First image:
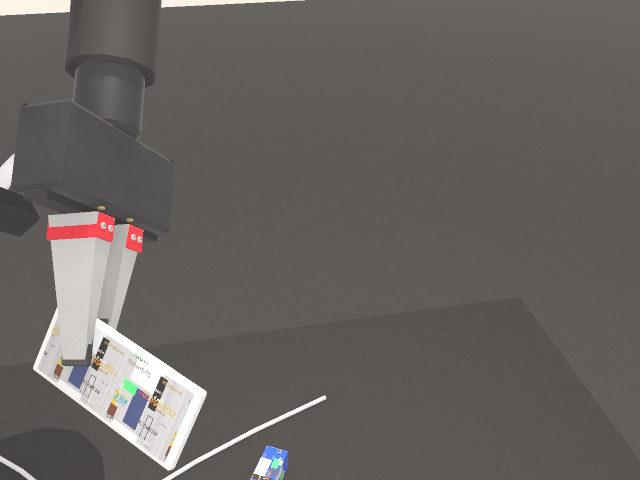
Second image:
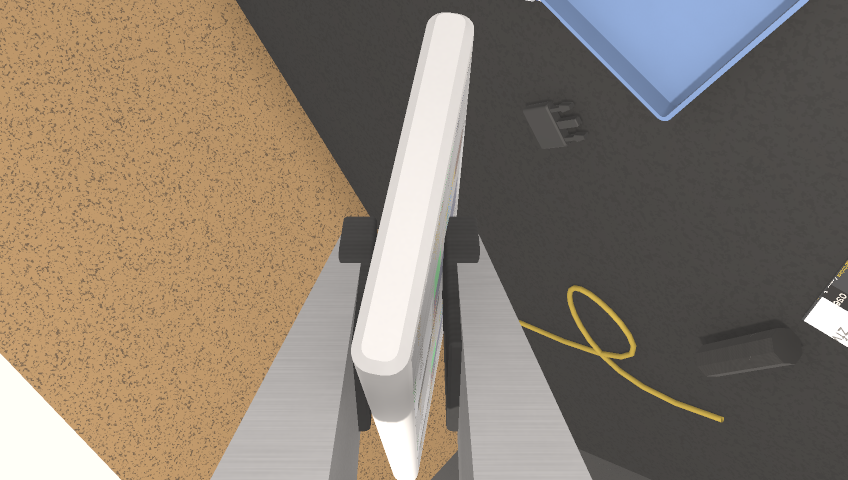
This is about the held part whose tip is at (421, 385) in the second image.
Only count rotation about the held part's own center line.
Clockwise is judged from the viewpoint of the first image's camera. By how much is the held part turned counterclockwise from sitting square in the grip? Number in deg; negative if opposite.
10

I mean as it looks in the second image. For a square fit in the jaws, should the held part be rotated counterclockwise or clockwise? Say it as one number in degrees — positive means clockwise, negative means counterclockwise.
-10

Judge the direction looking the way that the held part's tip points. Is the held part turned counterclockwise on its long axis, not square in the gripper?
No

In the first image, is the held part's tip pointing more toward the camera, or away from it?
Toward
